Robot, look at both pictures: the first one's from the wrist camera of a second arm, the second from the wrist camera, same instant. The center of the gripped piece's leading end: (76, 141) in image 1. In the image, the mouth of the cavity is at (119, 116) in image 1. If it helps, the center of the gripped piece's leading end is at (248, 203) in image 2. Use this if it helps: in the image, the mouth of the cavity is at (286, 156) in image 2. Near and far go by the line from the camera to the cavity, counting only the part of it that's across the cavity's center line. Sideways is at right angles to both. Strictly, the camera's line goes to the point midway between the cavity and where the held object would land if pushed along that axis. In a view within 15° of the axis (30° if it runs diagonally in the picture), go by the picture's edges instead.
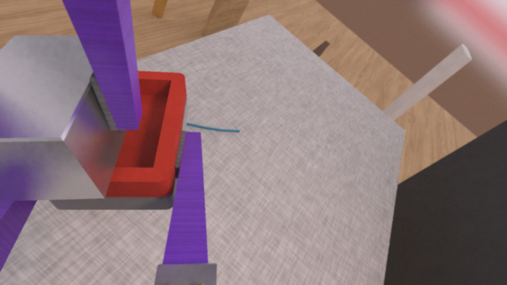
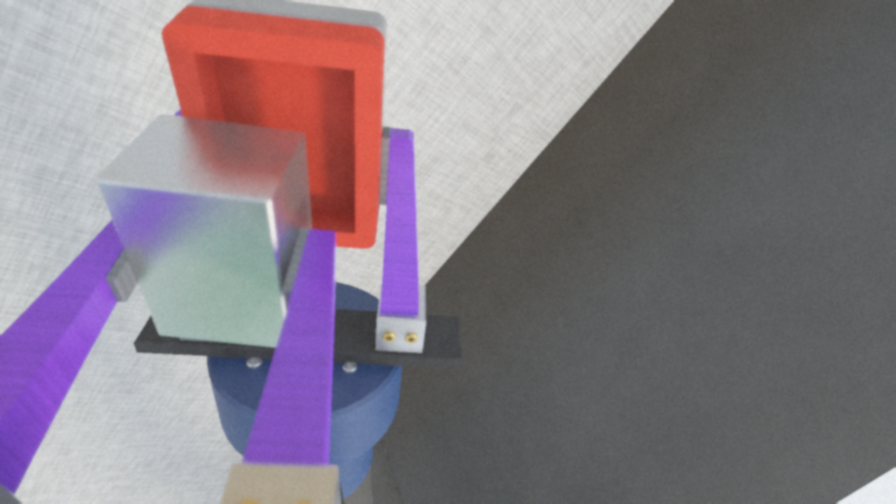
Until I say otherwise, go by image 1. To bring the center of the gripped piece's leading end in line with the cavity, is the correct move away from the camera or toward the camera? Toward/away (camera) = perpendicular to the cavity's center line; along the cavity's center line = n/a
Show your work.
Image 1: leading end at (76, 141), cavity at (119, 116)
Image 2: leading end at (248, 203), cavity at (286, 156)
Let g be the gap along the axis, d the offset away from image 1's camera, and s the offset to the right in image 1
s ≈ -18.0 mm
In image 1 it looks -4.7 mm out along the axis: 0.73 g + 0.68 d + 0.06 s = -4.7
In image 2 it looks 16.2 mm out along the axis: 0.59 g - 0.48 d - 0.65 s = 16.2
Solving: g = 1.8 mm, d = -7.2 mm
Final answer: Away
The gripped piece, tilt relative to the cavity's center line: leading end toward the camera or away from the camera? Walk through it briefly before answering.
If it were straight, the gripped piece would be seen about 45° from end-on
It's seen about 49° from end-on
Its back end leans 49 - 45 = 4° away from the camera, so its leading end points toward the camera
Final answer: Toward
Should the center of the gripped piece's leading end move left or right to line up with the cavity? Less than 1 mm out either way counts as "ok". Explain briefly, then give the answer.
Leading end at (76, 141), cavity at (119, 116)
Gap along the axis ≈ 1.8 mm
Pushed straight in, it lands at (78, 144)
Its miss has a component of 49.4 px left
Scale that way ≈ 2.74 px/mm
Offset = 49.4 / 2.74 = 18.0 mm
Final answer: Right
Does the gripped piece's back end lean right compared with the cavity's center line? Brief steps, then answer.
Leading end at (76, 141)
20 mm back along its center line: (49, 101)
If it were straight, that would be at (53, 102)
The difference has a component of 3.0 px left
At about 3.57 px/mm, that's 3.0 / 3.57 = 0.8 mm
Its back end leans asin(0.8 / 20) = 2° that way, so its leading end points right
Final answer: No
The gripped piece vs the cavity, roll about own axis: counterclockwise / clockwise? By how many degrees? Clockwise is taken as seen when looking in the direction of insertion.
0 degrees
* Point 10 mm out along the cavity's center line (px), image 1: (113, 99)
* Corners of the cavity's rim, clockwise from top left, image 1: (93, 76), (171, 80), (153, 167), (49, 166)
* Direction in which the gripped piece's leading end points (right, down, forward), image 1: [-0.03, 0.65, 0.76]
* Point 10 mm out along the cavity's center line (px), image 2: (277, 178)
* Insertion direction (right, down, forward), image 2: [-0.02, -0.69, 0.72]
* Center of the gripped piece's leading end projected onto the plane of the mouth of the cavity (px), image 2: (249, 199)
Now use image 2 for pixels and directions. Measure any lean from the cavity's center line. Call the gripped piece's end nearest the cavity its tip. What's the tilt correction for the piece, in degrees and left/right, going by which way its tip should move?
4° left
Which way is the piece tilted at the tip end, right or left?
Right
